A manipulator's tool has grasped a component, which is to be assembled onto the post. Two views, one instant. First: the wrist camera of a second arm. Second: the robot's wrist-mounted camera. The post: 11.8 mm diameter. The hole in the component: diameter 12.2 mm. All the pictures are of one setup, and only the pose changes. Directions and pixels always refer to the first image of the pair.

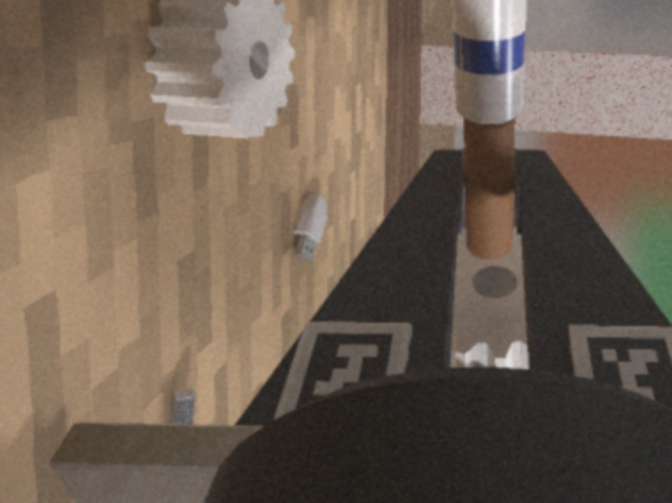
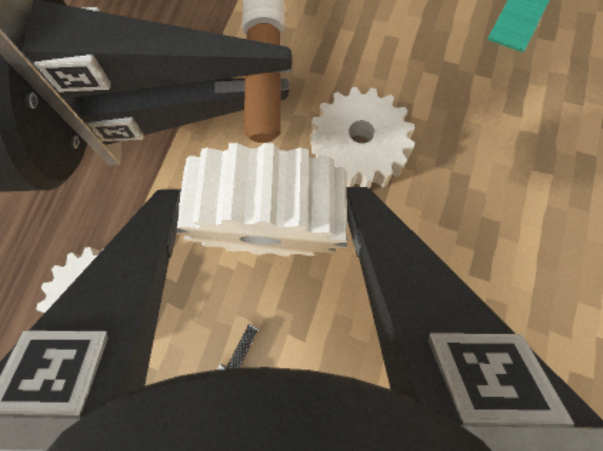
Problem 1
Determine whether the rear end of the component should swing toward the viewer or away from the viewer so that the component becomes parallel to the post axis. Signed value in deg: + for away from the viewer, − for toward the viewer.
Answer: 3
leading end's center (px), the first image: (494, 281)
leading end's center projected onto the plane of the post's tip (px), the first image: (494, 246)

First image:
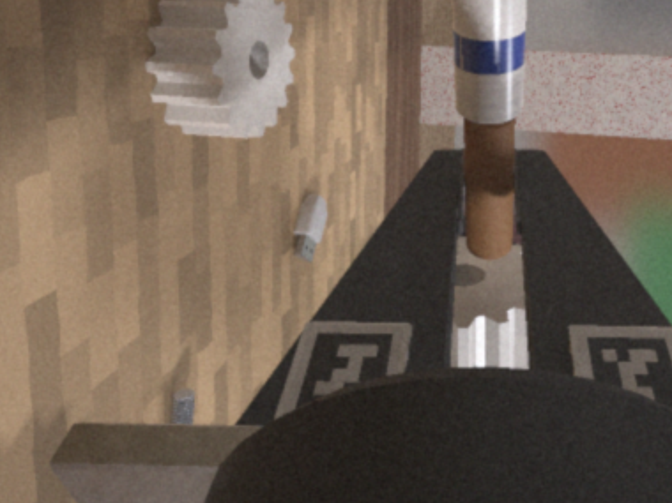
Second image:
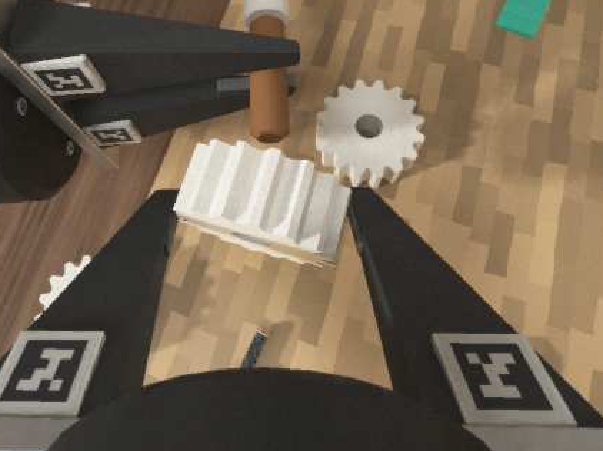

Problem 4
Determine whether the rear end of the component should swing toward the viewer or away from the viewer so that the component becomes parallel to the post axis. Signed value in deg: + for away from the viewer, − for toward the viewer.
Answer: 18
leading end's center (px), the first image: (462, 274)
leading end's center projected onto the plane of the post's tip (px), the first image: (462, 248)
